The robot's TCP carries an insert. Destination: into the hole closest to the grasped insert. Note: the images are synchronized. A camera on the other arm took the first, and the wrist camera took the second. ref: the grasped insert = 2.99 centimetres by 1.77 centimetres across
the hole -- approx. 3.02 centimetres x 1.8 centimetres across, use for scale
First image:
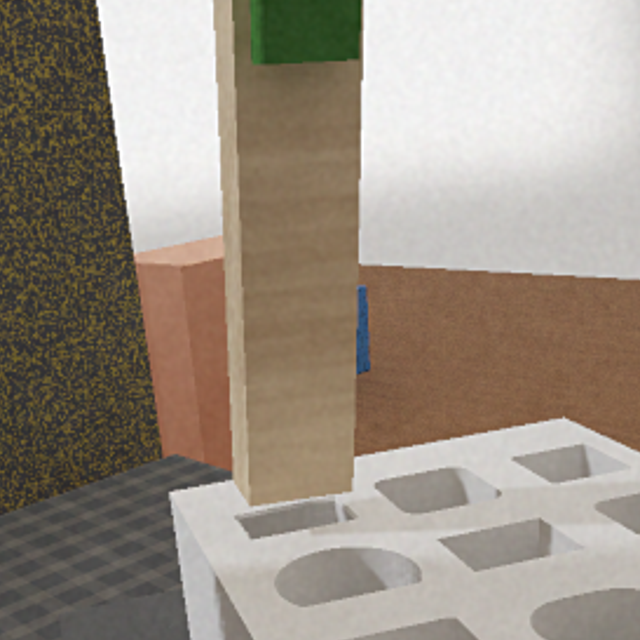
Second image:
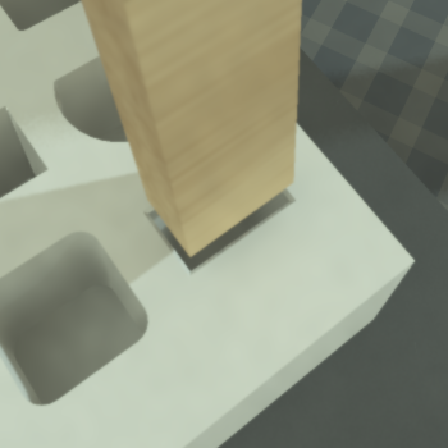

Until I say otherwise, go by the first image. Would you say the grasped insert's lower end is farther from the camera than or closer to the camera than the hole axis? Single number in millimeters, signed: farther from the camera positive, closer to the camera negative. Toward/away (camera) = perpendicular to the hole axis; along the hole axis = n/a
0.0

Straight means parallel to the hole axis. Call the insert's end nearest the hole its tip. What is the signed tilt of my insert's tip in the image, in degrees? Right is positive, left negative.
-4°

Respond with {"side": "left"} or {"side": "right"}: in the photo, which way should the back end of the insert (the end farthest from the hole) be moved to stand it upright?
{"side": "left"}

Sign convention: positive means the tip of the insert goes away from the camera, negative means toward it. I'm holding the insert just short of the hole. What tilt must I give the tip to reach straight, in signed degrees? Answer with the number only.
-3

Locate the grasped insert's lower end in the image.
[292, 487]

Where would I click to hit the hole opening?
[295, 516]

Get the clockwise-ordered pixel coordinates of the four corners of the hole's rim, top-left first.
[237, 516], [334, 497], [355, 517], [252, 538]

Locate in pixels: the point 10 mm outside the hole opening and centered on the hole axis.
[292, 484]

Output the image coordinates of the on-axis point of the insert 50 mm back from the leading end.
[290, 307]

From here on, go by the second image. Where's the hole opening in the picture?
[220, 205]

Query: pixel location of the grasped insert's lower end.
[221, 191]

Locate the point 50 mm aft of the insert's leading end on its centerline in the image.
[205, 79]

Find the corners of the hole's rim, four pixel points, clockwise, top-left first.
[148, 211], [247, 146], [290, 199], [190, 270]

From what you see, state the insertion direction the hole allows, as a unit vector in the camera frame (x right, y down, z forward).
[-0.09, 0.53, 0.85]

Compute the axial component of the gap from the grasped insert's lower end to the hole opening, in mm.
9.1 mm

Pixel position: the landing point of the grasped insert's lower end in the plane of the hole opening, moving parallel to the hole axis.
[220, 205]

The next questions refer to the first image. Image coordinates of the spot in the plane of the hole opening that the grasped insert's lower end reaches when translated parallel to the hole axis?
[294, 517]
